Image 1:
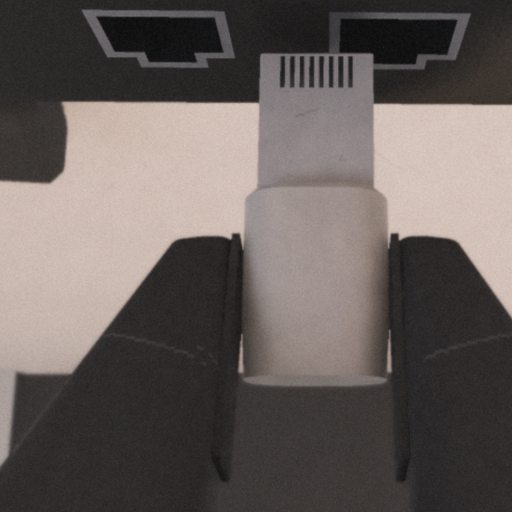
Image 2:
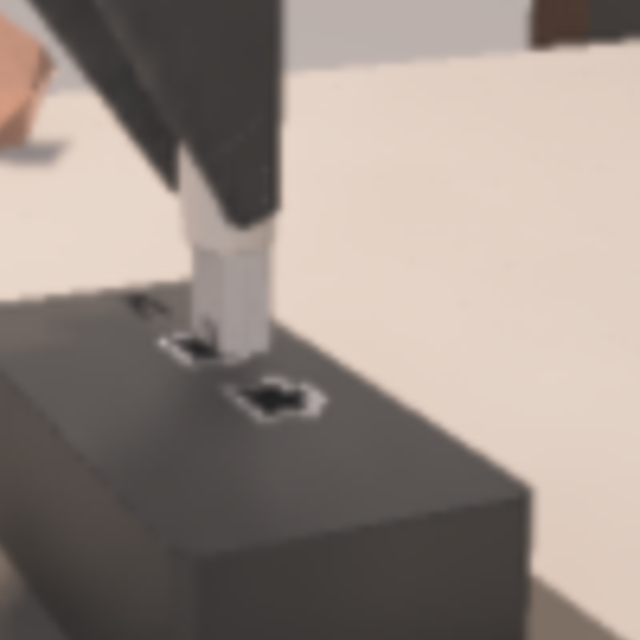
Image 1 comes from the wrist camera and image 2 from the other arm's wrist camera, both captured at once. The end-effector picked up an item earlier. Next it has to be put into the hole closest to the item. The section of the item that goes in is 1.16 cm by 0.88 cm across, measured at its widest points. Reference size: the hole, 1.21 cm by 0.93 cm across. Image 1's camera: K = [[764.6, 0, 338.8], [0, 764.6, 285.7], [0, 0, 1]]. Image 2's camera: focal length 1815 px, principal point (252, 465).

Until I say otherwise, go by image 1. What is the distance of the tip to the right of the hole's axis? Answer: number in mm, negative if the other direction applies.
-8

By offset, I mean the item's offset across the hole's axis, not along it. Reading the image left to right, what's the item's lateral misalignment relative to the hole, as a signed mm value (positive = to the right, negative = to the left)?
-8 mm

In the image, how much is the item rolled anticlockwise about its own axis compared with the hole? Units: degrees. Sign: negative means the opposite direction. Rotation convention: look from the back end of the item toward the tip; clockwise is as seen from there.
1

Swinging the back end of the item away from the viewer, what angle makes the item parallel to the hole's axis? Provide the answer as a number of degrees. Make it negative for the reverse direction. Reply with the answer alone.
0

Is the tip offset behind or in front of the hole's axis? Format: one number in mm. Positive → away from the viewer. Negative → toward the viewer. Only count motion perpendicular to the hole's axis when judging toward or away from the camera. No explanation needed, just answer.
0

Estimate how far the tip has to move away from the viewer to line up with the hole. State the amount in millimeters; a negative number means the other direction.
0
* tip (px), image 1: (317, 67)
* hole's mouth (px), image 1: (396, 37)
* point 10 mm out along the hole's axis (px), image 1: (397, 123)
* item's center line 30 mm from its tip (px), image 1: (315, 345)
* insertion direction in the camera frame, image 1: [0.00, -0.98, 0.22]
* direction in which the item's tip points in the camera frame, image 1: [0.00, -0.98, 0.22]
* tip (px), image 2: (230, 343)
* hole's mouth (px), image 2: (203, 349)
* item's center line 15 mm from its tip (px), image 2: (228, 242)
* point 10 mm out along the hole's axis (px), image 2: (202, 284)
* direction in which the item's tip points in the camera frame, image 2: [0.01, 0.93, 0.36]
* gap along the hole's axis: 3 mm
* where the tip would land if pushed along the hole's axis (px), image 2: (230, 364)
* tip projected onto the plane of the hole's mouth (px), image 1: (317, 40)

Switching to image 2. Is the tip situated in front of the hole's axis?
yes

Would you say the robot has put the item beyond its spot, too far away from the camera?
No
